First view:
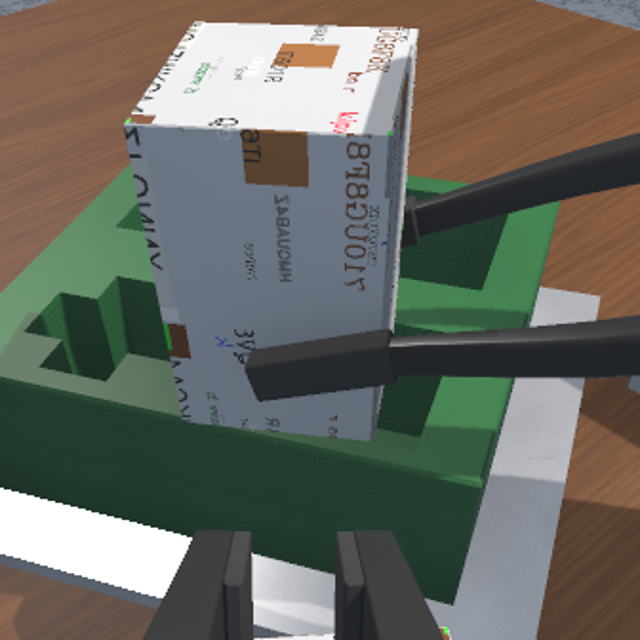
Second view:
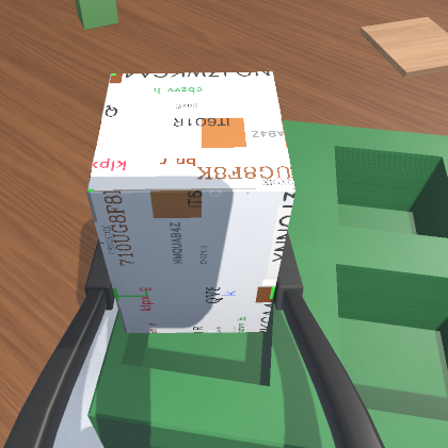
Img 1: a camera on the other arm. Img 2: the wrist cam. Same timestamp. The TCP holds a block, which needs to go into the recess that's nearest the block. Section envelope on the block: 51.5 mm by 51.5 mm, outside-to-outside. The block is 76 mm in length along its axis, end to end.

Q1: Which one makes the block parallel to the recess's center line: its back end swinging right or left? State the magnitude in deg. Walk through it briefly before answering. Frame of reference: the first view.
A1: Lower end at (294, 370)
50 mm back along its center line: (286, 197)
If it were straight, that would be at (288, 195)
The difference has a component of 1.2 px left
At about 4.29 px/mm, that's 1.2 / 4.29 = 0.3 mm
Its back end leans asin(0.3 / 50) = 0° that way
So: 0°

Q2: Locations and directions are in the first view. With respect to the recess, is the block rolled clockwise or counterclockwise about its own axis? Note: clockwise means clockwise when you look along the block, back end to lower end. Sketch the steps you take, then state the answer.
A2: Across its lower end, its midline runs from (206, 361) to (385, 378)
Matched to the recess, that would run from (211, 353) to (382, 387)
So it's rolled about 9° counterclockwise
So: counterclockwise

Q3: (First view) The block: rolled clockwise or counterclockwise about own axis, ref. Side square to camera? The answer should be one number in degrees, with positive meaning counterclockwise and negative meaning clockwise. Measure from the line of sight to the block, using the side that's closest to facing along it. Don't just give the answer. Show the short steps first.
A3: Across its lower end, its midline runs from (206, 361) to (385, 378)
Square to the camera, that would run from (204, 374) to (385, 365)
So it's rolled about 12° clockwise
So: -12

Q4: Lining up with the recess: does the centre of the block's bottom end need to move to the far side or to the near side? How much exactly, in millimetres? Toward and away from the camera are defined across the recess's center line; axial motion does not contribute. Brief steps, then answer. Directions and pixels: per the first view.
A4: The first view: lower end at (294, 370), recess at (347, 371)
The second view: lower end at (195, 273), recess at (204, 308)
Let g be the gap along the axis, d the offset away from the first view's camera, and s the offset to the right in the first view
s ≈ -15.2 mm
In the first view it looks 0.1 mm out along the axis: 0.79 g + 0.62 d + 0.03 s = 0.1
In the second view it looks -4.2 mm across the axis (right is positive): 0.98 d + 0.21 s = -4.2
Solving: g = 1.5 mm, d = -1.0 mm
So: far side, 1.0 mm

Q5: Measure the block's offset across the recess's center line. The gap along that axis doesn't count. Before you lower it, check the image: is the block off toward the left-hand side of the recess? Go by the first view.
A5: Yes

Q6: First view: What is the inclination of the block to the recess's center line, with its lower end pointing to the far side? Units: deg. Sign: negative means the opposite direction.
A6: 1

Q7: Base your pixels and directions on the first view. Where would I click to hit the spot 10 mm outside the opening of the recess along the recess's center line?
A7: (348, 341)

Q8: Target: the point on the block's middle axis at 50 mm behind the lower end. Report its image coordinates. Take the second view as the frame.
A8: (192, 188)

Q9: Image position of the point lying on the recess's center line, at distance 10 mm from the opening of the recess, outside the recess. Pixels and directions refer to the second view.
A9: (205, 295)

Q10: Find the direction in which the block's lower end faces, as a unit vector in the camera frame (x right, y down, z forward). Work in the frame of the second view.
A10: [0.02, 0.66, 0.75]

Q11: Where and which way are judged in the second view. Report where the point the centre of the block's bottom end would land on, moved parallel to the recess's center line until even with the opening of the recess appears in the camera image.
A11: (195, 275)

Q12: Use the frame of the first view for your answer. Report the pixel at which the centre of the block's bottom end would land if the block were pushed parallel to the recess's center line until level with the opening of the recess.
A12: (294, 374)
